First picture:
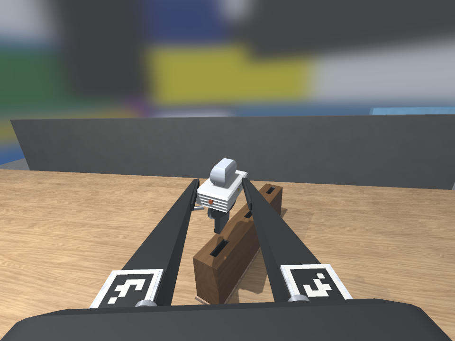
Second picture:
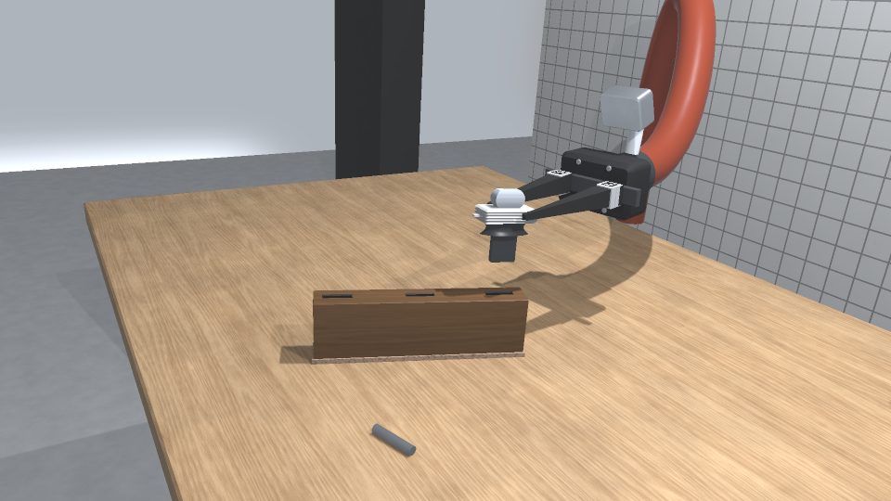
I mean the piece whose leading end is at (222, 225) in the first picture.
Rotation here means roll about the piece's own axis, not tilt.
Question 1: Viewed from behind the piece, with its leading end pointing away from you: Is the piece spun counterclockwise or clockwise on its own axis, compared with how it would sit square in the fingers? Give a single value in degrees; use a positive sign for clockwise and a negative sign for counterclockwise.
24
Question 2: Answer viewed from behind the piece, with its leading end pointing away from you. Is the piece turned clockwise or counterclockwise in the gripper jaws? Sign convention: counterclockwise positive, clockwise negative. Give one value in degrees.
-24
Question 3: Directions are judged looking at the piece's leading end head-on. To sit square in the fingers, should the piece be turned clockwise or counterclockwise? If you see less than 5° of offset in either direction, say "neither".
clockwise
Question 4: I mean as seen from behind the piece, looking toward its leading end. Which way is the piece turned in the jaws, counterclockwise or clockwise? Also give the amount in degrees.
24° clockwise
